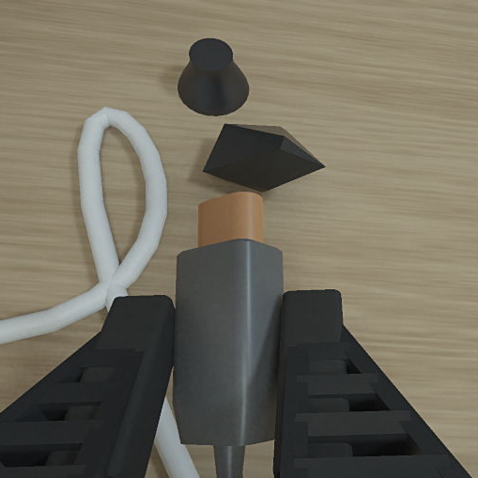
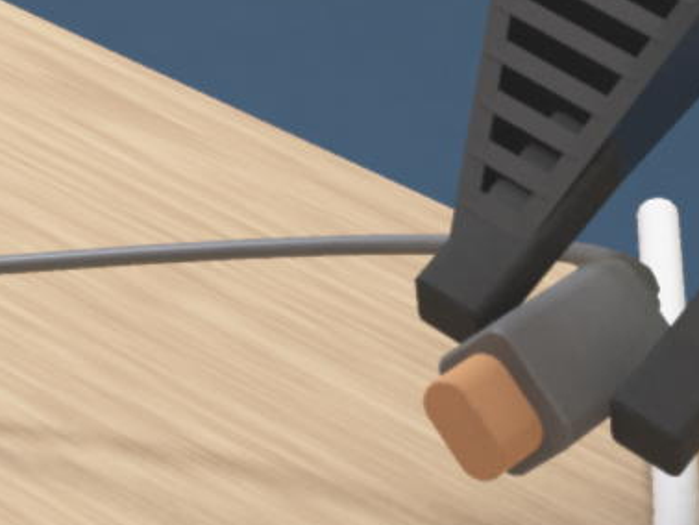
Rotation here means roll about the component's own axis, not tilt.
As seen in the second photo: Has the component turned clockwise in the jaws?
Yes

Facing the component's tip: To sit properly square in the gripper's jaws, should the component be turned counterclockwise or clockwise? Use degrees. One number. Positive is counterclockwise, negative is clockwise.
30.0

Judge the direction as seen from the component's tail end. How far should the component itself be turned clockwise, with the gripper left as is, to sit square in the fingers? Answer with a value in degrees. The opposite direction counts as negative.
30.0
